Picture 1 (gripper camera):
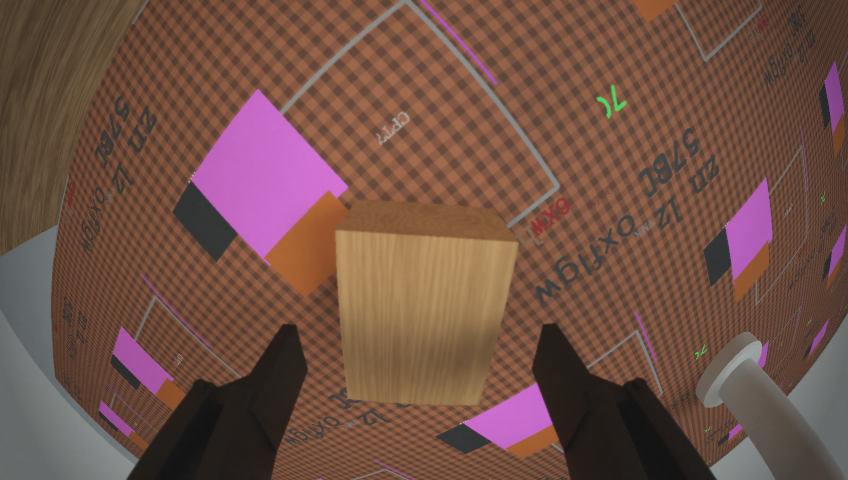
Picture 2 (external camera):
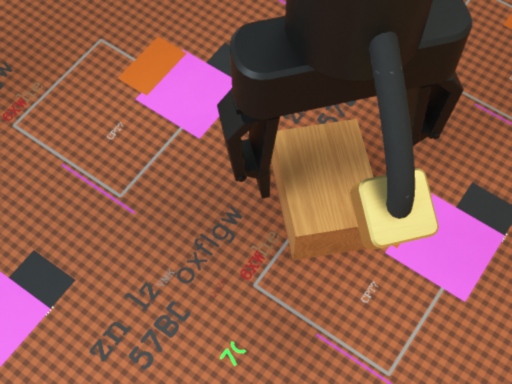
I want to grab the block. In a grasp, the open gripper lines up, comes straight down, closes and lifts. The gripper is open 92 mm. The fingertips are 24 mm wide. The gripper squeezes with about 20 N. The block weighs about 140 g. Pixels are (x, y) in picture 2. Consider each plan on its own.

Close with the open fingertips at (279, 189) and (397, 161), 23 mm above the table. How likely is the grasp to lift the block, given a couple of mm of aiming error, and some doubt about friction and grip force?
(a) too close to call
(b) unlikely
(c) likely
a

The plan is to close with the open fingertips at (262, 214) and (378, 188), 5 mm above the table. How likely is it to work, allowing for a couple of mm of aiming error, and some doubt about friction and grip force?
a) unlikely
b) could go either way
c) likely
c

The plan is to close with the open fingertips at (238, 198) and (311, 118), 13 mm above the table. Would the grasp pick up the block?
No

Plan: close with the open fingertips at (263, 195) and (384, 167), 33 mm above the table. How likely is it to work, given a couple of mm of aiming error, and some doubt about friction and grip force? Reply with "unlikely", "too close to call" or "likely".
likely

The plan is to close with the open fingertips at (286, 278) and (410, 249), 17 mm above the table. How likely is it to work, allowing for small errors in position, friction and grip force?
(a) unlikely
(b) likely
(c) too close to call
a

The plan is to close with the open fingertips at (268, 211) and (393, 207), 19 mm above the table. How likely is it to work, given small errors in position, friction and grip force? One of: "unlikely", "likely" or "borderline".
likely

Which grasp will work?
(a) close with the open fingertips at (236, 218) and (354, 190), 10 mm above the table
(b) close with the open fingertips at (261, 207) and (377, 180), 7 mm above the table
(b)

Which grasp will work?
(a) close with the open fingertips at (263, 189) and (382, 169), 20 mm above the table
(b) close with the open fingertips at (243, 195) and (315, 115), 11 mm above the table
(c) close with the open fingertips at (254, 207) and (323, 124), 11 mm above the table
(a)

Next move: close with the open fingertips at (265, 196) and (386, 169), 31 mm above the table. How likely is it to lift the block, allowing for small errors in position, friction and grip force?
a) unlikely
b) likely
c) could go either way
b
